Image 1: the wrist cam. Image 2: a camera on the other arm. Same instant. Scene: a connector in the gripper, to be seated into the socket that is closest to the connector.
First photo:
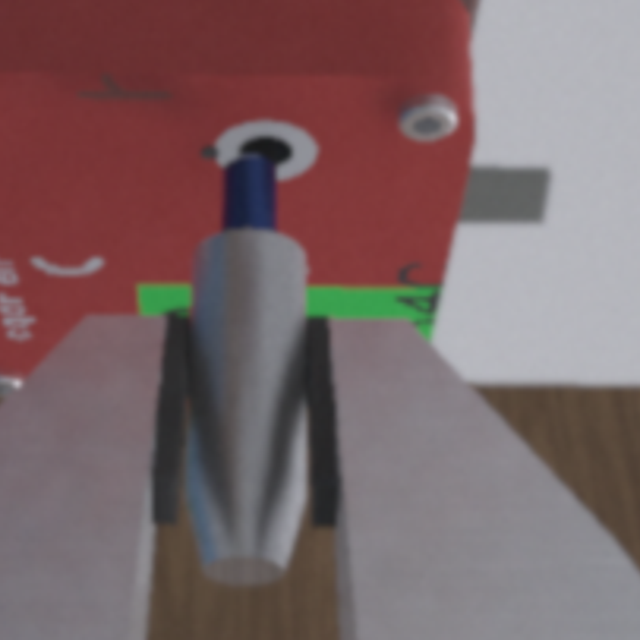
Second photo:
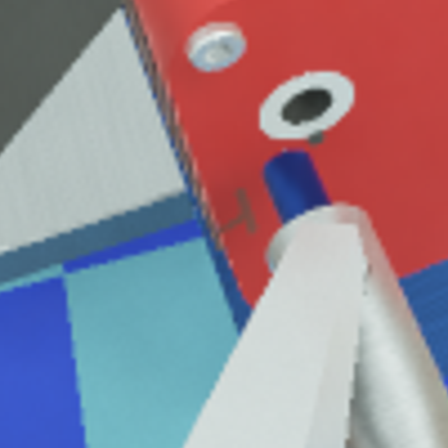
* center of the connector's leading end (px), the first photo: (250, 164)
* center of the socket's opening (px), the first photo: (265, 151)
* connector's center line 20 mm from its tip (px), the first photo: (247, 341)
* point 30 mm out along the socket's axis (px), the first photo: (262, 413)
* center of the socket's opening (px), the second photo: (306, 106)
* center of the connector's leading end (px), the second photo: (284, 161)
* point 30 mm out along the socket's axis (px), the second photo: (405, 323)
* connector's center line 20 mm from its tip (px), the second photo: (348, 307)
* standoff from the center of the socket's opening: 4.6 mm
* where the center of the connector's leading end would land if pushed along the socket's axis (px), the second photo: (270, 129)
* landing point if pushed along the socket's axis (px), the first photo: (250, 126)
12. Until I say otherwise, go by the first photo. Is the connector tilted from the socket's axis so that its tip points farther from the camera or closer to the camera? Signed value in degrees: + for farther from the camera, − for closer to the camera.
0
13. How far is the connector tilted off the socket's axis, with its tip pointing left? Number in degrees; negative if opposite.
0
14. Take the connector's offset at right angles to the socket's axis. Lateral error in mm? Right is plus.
-1.6 mm
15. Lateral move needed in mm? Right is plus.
1.6 mm
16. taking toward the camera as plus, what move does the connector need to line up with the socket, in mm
-4.4 mm
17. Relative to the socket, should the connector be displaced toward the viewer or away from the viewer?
Away from the viewer
